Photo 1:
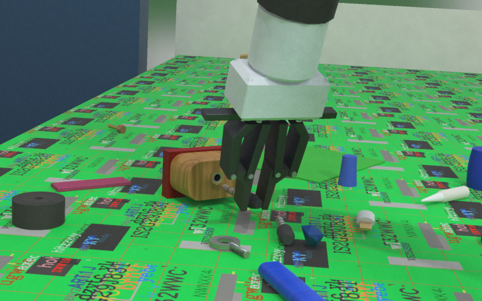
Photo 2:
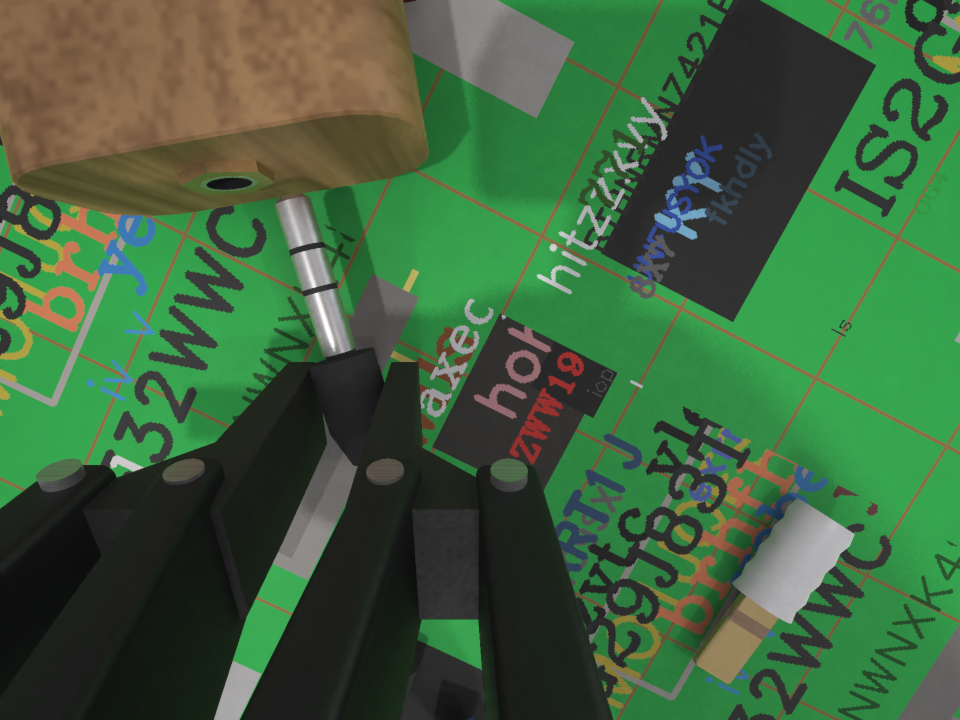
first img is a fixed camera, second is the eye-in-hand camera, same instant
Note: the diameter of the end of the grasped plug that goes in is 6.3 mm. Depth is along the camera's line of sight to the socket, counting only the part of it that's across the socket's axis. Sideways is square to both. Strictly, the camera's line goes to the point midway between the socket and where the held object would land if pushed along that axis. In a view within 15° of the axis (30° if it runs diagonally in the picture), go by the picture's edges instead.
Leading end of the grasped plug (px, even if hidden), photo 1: [223, 187]
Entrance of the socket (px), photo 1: [217, 177]
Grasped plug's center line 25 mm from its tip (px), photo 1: [240, 195]
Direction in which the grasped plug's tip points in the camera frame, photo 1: [-0.60, -0.25, 0.76]
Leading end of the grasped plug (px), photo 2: [291, 197]
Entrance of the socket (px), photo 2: [229, 183]
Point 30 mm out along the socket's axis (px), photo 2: [268, 365]
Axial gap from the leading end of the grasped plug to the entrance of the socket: 1 mm
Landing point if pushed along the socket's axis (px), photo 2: [289, 189]
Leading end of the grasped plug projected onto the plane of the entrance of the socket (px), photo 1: [223, 186]
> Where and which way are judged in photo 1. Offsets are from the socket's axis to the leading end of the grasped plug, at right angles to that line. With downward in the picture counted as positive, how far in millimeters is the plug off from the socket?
+5 mm
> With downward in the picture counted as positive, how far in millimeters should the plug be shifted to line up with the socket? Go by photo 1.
-5 mm
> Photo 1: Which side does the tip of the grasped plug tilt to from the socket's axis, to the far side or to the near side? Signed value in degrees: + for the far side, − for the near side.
-6
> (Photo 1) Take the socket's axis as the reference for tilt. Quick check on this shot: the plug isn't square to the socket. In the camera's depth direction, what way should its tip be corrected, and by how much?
Away from the camera, 6°
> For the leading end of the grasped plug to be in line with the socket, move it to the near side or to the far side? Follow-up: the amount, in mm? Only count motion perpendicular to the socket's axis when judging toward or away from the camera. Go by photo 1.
Near side, 10 mm
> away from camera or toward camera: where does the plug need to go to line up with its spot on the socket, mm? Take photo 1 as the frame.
toward camera, 10 mm
